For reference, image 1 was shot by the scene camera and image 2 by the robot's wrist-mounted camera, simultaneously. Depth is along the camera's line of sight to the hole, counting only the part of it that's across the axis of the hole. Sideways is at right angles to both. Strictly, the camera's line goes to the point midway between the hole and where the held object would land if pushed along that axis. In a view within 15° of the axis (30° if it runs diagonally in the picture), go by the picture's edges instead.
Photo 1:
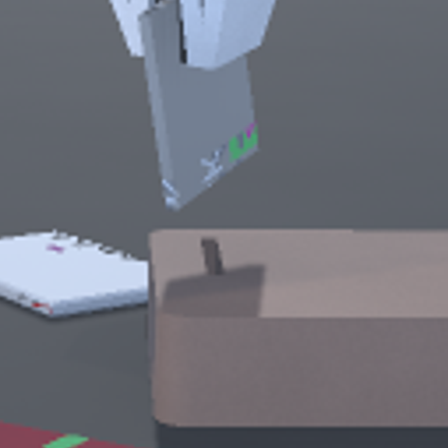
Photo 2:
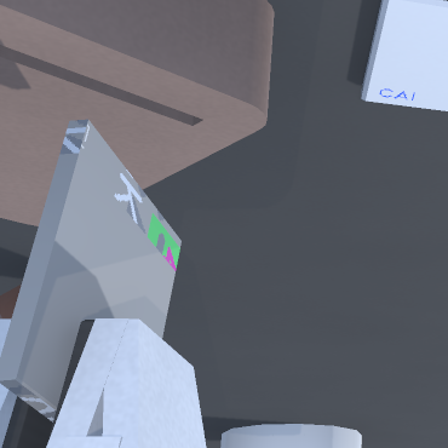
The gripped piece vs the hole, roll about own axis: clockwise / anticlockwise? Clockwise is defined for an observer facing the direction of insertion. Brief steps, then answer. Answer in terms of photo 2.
Across its leading end, its midline runs from (122, 185) to (139, 184)
Matched to the hole, that would run from (126, 188) to (135, 181)
So it's rolled about 36° clockwise
Answer: Clockwise
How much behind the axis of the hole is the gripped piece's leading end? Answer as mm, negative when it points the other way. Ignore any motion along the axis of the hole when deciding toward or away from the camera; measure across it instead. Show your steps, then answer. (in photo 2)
Photo 2: leading end at (130, 184), hole at (102, 88)
Photo 1: leading end at (213, 179), hole at (212, 255)
Let g be the gap along the axis, d the offset away from photo 2's camera, and s the offset to the right in photo 2
s ≈ 4.2 mm
In photo 2 it looks 10.8 mm out along the axis: 0.9 g + 0.45 d - 0.01 s = 10.8
In photo 1 it looks -0.1 mm across the axis (right is positive): 0.89 d - 0.46 s = -0.1
Solving: g = 11.0 mm, d = 2.1 mm
Answer: 2.1
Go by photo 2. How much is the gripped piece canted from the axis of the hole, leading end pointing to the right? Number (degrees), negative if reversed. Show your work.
Leading end at (130, 184)
10 mm back along its center line: (114, 253)
If it were straight, that would be at (122, 263)
The difference has a component of 9.3 px to the left
At about 9.66 px/mm, that's 9.3 / 9.66 = 1.0 mm
Its rear end leans asin(1.0 / 10) = 6° that way, so its leading end points to the right
Answer: 6
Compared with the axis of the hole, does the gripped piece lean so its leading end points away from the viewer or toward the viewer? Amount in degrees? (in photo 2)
13° away
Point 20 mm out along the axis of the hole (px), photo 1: (215, 129)
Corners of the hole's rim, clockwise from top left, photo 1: (200, 237), (216, 237), (224, 274), (207, 274)
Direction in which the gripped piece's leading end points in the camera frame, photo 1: [0.11, 0.95, 0.29]
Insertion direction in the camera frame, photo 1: [-0.04, 0.99, 0.10]
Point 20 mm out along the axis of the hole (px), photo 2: (83, 244)
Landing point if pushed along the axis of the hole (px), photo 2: (139, 102)
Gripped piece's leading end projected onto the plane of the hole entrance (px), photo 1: (211, 248)
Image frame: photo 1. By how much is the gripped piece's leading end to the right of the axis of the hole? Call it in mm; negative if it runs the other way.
-0.1
